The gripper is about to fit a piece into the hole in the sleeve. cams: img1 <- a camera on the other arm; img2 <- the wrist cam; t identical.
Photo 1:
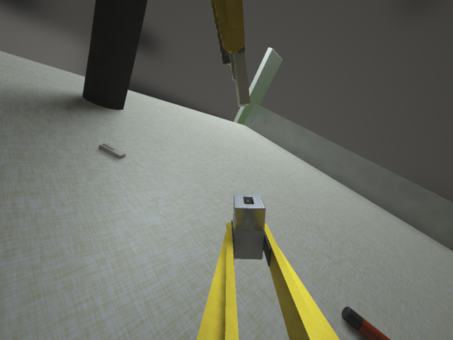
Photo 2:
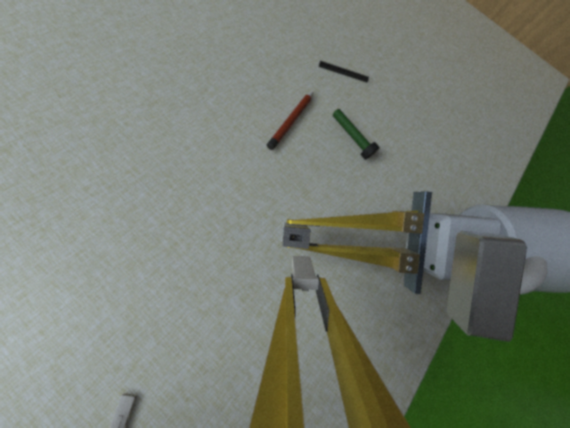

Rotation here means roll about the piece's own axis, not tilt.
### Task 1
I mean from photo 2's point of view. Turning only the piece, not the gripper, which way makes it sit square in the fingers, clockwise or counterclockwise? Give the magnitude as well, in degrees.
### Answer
0 deg
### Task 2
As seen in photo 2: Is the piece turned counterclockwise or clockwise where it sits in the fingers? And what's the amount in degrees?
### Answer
0 deg
